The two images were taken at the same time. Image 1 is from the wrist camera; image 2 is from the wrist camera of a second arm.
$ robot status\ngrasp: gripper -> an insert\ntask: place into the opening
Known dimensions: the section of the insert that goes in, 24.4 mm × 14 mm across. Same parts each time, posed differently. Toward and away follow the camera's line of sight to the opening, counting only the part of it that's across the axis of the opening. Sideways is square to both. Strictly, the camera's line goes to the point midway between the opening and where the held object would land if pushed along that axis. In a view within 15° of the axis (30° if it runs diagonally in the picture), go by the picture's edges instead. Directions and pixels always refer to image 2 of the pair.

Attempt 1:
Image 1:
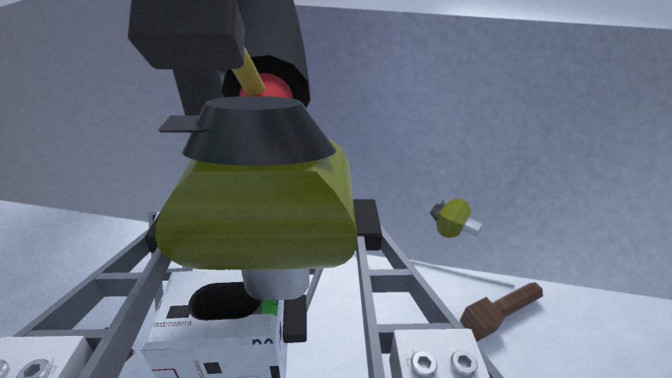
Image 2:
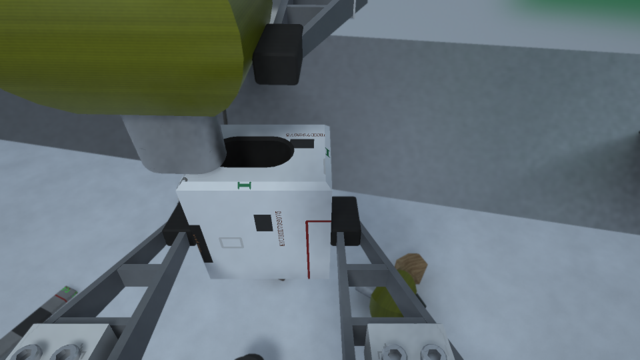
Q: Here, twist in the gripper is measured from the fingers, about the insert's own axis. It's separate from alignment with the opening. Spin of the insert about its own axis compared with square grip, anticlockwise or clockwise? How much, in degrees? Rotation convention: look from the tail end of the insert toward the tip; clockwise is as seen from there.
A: 0 degrees
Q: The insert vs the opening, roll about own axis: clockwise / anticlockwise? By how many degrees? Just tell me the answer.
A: clockwise, 2 degrees
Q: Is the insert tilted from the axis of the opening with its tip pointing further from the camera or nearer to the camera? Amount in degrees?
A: 0 degrees
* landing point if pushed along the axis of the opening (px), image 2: (186, 161)
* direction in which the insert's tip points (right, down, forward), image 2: [0.00, 0.75, 0.66]

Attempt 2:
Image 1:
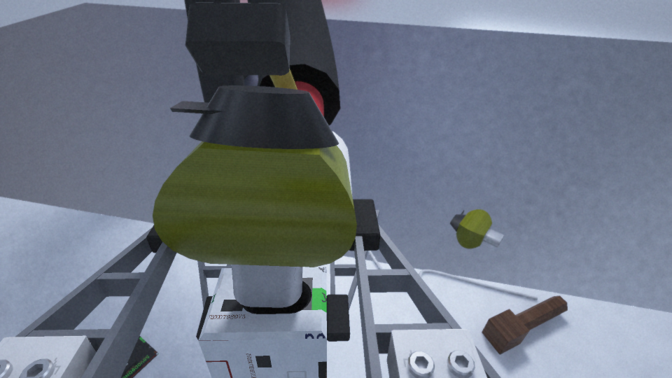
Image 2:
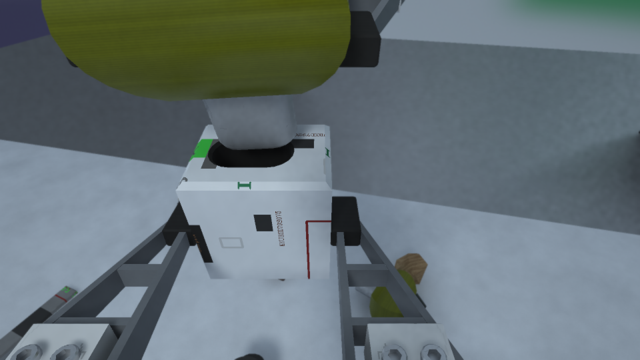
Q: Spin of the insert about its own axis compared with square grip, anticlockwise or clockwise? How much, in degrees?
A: 0 degrees
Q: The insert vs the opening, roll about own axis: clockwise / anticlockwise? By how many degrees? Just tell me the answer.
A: 0 degrees
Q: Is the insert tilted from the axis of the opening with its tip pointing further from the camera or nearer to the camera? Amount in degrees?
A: further, 7 degrees
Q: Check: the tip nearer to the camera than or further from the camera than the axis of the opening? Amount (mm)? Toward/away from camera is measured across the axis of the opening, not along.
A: further, 2.1 mm
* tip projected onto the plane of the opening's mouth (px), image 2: (260, 145)
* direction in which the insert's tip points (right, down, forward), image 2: [0.06, 0.64, 0.77]

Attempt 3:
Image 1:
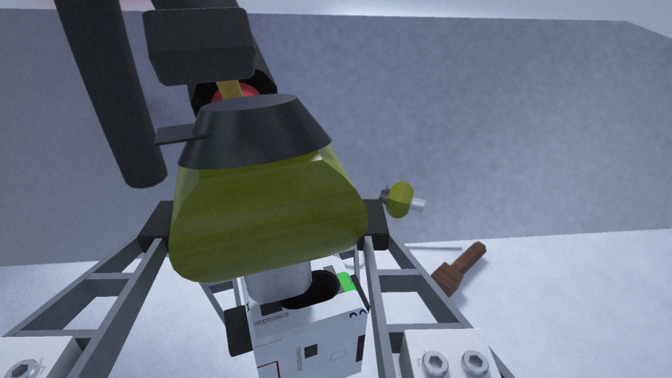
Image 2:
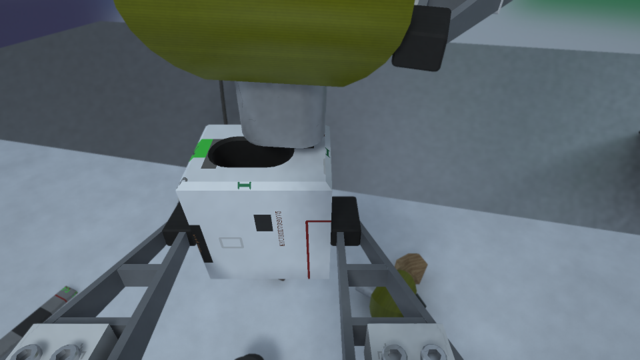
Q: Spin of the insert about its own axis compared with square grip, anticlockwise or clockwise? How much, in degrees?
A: anticlockwise, 15 degrees
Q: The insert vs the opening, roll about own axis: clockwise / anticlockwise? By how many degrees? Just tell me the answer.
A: clockwise, 3 degrees
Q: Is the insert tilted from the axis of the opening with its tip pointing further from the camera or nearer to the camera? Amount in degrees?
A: further, 1 degree
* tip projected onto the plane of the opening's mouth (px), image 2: (285, 150)
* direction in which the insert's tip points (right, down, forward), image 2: [-0.03, 0.74, 0.67]

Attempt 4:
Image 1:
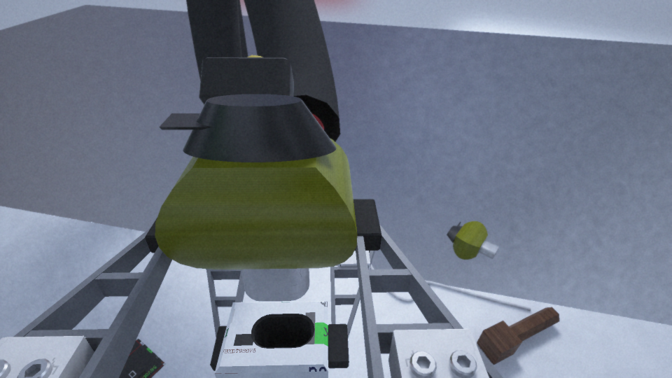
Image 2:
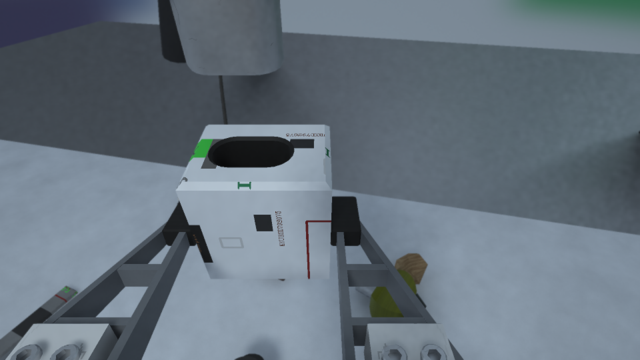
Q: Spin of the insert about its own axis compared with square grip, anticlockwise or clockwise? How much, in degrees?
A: 0 degrees
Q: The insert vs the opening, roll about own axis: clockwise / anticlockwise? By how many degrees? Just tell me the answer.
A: 0 degrees
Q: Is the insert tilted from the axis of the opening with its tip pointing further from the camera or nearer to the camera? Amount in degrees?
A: 0 degrees
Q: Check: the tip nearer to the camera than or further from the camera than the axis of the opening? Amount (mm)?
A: 0.0 mm
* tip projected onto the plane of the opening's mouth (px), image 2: (251, 151)
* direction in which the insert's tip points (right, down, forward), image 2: [0.00, 0.75, 0.66]
